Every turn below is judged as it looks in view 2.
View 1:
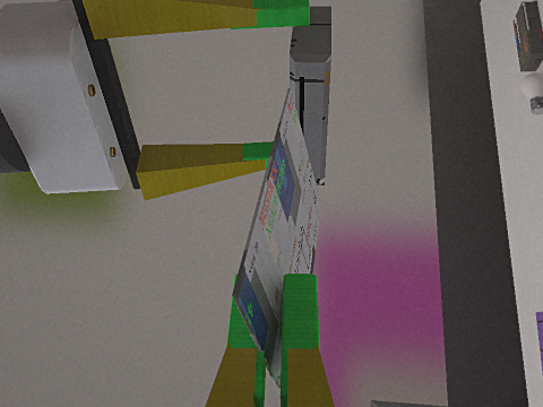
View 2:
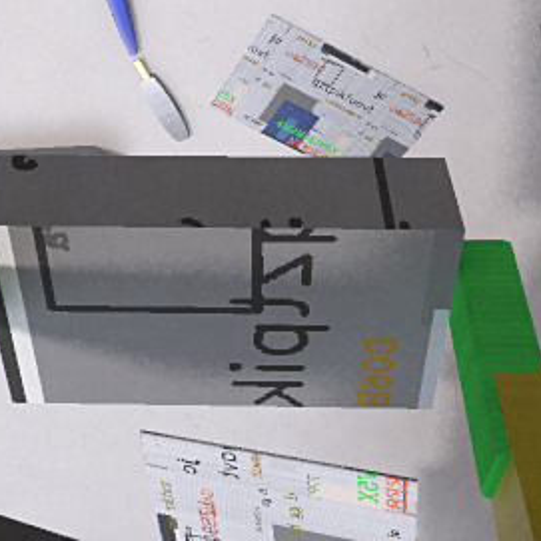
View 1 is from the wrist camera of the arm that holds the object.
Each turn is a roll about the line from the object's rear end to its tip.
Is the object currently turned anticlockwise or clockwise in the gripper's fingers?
Clockwise

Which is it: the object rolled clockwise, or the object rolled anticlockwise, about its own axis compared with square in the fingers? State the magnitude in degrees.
Clockwise, 13°

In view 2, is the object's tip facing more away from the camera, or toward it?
Toward

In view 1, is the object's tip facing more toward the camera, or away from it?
Away
